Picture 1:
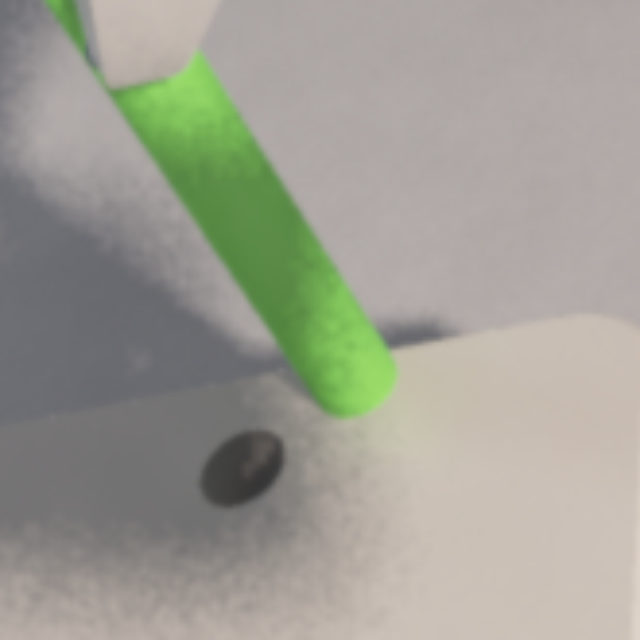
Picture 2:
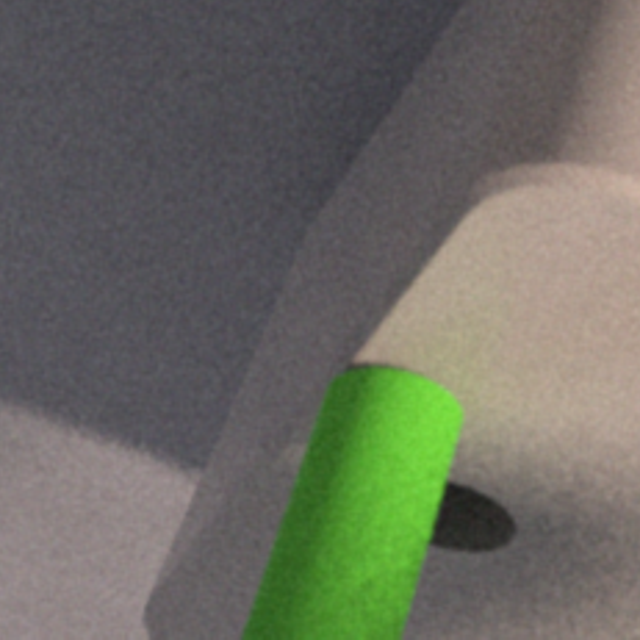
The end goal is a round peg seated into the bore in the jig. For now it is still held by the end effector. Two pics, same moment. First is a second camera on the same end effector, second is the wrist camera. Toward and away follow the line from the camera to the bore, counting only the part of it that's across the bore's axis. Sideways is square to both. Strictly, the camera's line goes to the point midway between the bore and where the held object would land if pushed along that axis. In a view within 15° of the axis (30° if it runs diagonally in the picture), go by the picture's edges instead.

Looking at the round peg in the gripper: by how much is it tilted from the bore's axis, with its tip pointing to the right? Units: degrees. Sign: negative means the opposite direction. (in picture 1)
0
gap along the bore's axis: 0.0003 m
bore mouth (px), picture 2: (447, 516)
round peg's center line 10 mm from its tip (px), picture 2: (330, 613)
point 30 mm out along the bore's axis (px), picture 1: (28, 183)
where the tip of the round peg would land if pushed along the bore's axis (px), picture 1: (358, 385)

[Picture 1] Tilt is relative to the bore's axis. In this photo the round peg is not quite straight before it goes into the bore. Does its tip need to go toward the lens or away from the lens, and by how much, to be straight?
Toward the lens, 3°

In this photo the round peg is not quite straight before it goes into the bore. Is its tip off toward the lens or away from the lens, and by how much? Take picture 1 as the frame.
Away from the lens, 3°
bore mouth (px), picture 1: (242, 467)
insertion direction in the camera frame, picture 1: [0.47, 0.68, 0.56]
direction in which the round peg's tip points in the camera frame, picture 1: [0.44, 0.66, 0.60]
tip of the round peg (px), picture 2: (394, 407)
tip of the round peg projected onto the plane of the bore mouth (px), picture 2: (396, 400)
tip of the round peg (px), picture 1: (356, 382)
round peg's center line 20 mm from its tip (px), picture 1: (237, 199)
